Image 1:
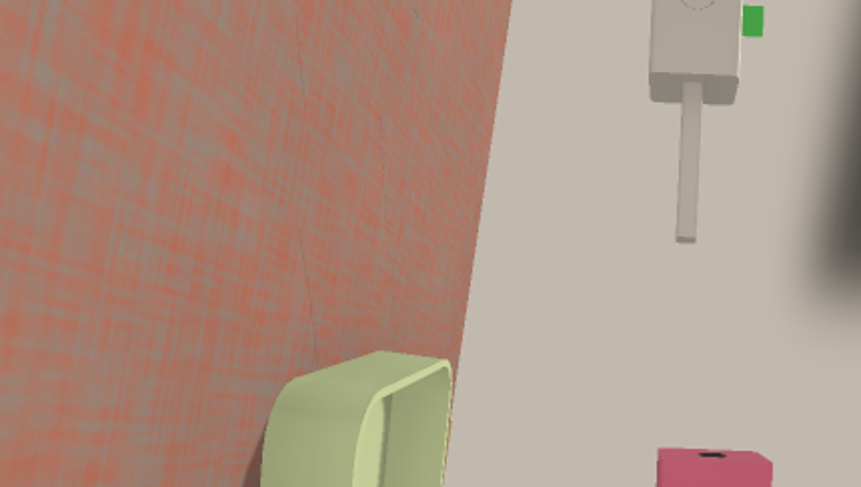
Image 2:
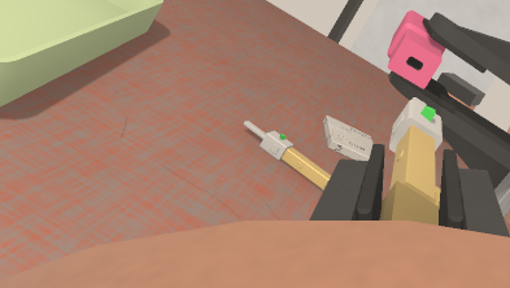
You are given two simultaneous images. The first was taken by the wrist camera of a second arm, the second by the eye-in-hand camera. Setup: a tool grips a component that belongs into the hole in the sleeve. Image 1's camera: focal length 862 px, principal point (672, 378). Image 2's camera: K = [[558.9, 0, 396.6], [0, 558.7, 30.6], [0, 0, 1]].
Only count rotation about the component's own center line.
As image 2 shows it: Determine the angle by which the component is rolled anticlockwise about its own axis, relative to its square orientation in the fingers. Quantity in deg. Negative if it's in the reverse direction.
-29
